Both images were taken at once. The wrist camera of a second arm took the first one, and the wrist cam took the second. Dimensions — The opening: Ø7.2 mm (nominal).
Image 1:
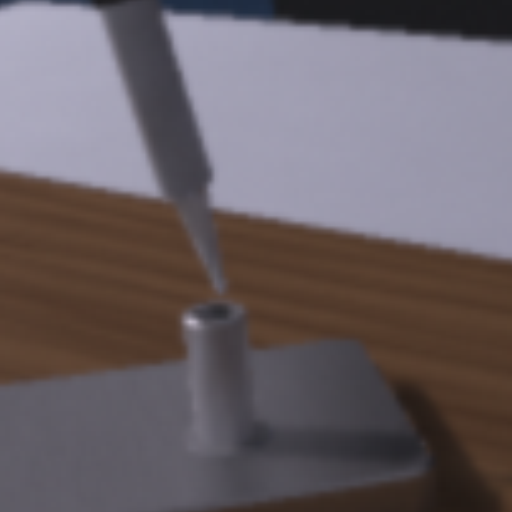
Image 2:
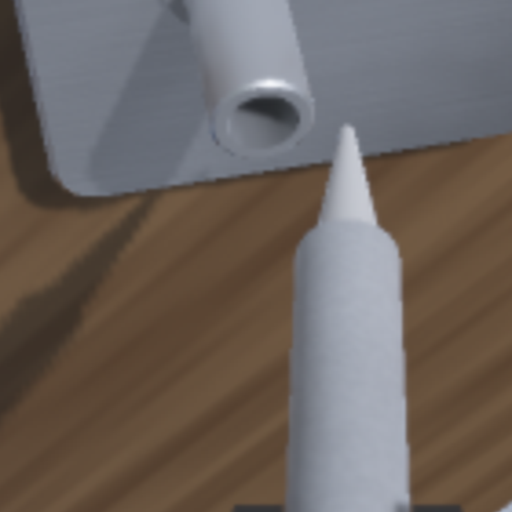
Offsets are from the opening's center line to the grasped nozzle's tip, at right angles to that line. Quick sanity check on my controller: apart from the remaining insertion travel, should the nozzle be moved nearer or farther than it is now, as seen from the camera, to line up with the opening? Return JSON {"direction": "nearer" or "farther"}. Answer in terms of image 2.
{"direction": "nearer"}
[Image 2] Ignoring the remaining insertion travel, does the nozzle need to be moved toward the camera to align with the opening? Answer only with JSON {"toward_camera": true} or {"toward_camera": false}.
{"toward_camera": true}
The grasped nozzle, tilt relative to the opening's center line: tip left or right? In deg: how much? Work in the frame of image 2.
8° right
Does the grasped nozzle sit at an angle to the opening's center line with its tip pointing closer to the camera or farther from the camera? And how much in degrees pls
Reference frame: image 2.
14° farther
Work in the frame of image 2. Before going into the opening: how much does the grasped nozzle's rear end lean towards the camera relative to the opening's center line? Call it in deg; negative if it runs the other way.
+14
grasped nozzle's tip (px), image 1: x=222, y=291
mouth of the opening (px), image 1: x=214, y=312
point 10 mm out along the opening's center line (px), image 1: x=208, y=255
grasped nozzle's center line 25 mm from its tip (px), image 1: x=181, y=167
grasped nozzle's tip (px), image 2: x=347, y=131
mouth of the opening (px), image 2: x=263, y=122
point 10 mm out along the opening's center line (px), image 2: x=279, y=194
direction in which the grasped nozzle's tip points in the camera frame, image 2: [0.00, -0.57, 0.82]
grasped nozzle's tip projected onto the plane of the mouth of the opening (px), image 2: x=346, y=128
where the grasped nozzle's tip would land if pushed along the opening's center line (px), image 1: x=222, y=293
